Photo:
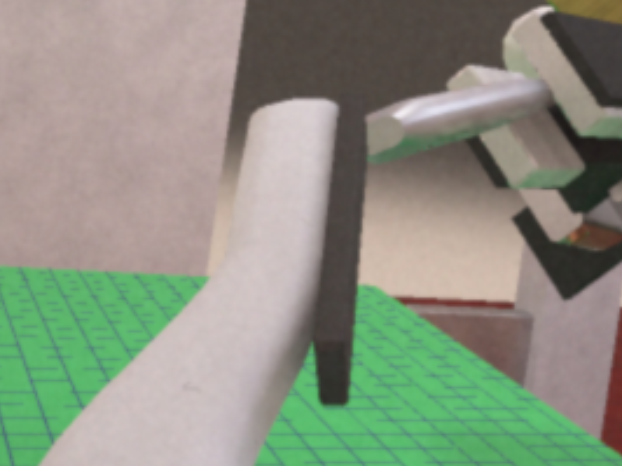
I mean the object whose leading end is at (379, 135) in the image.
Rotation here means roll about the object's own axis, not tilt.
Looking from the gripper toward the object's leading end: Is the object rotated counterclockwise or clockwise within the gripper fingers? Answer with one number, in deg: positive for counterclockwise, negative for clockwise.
16
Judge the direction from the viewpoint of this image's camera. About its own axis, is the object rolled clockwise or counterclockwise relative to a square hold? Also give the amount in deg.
Clockwise, 16°
